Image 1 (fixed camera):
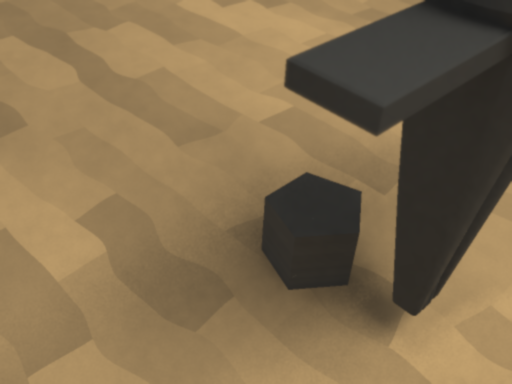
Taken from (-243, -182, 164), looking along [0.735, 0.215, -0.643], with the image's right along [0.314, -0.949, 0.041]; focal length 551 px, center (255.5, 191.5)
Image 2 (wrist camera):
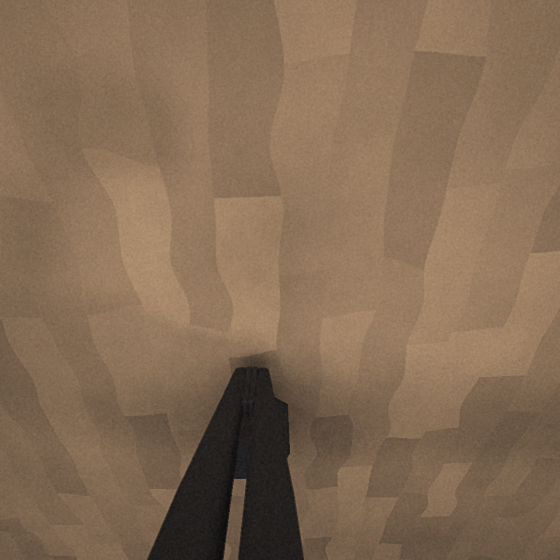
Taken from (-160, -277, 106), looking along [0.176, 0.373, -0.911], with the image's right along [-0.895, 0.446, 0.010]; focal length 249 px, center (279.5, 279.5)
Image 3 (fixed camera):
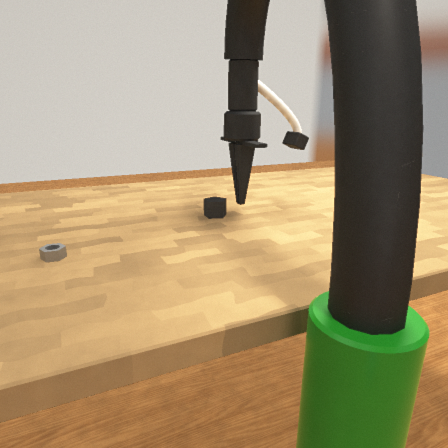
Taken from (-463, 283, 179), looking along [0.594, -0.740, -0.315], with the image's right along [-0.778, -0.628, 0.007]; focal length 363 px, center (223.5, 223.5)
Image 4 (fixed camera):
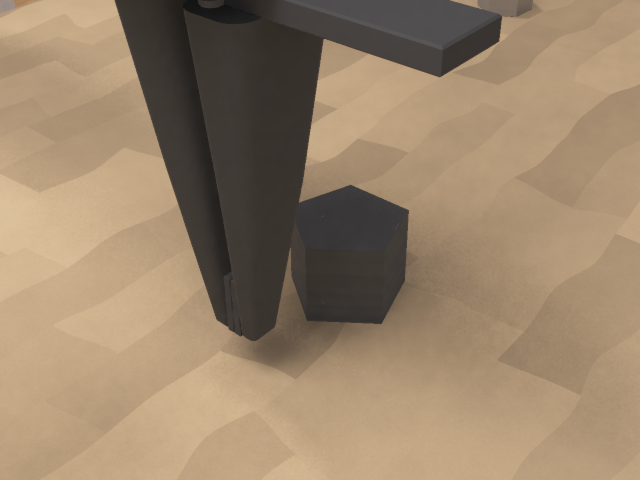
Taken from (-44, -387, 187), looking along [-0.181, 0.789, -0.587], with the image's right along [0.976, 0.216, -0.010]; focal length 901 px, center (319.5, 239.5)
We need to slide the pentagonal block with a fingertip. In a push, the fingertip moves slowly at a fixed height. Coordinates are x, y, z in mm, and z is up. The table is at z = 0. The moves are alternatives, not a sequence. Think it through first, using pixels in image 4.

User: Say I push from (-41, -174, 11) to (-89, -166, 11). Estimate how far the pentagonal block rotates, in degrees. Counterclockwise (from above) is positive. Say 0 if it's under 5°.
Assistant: Center of mass: (347, 255)
Path: (489, 309) to (338, 273)
Looking along the push, its line passes 5 mm left of the center of mass.
Pushing on the left turns it clockwise.
Answer: -28

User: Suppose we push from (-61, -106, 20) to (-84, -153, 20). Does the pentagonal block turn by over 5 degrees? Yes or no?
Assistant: Center of mass: (347, 255)
Path: (449, 161) to (363, 228)
The line of the push goes through the center of mass.
That leaves almost no lever to turn it.
Answer: No

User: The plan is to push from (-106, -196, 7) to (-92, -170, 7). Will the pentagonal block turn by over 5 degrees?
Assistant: Center of mass: (347, 255)
Path: (262, 338) to (326, 289)
The line of the push goes through the center of mass.
That leaves almost no lever to turn it.
Answer: No

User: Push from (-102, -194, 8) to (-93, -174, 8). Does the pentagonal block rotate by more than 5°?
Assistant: Center of mass: (347, 255)
Path: (278, 332) to (320, 293)
The line of the push goes through the center of mass.
That leaves almost no lever to turn it.
Answer: No.

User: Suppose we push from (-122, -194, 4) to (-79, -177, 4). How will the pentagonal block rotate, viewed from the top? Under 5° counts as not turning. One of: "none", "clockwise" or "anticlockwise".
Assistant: Center of mass: (347, 255)
Path: (214, 331) to (362, 314)
Looking along the push, its line passes 18 mm right of the center of mass.
Pushing on the right turns it counterclockwise.
Answer: anticlockwise

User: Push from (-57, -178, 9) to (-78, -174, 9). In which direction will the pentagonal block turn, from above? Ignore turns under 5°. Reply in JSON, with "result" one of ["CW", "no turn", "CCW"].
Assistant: Center of mass: (347, 255)
Path: (433, 314) to (369, 298)
Looking along the push, its line passes 12 mm left of the center of mass.
Pushing on the left turns it clockwise.
Answer: {"result": "CW"}
